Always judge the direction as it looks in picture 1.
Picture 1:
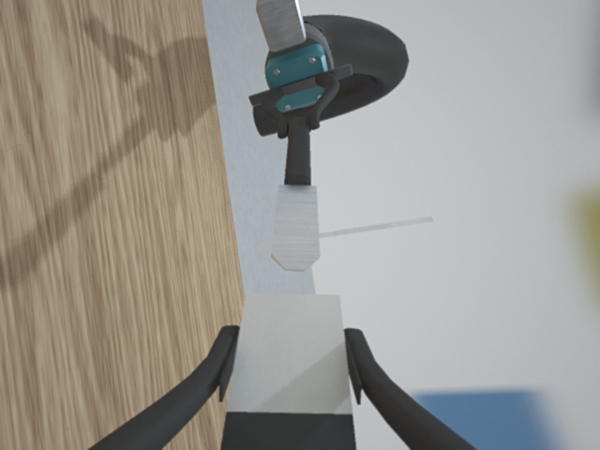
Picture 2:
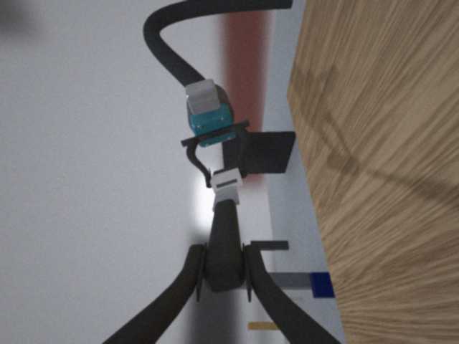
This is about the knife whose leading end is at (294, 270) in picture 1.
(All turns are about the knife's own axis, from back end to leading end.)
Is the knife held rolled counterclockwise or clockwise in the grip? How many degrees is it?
Clockwise, 18 degrees
